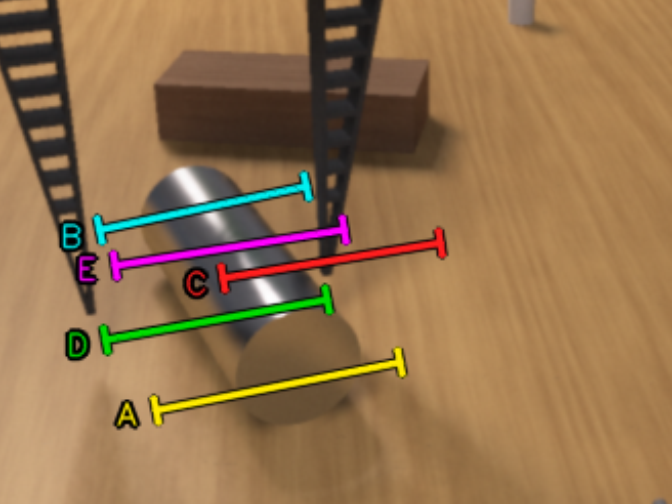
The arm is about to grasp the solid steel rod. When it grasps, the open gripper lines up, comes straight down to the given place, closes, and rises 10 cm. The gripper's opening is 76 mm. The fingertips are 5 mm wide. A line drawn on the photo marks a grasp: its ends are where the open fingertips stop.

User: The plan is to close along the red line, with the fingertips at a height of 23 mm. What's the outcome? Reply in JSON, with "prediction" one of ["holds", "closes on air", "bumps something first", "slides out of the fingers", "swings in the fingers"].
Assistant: {"prediction": "bumps something first"}
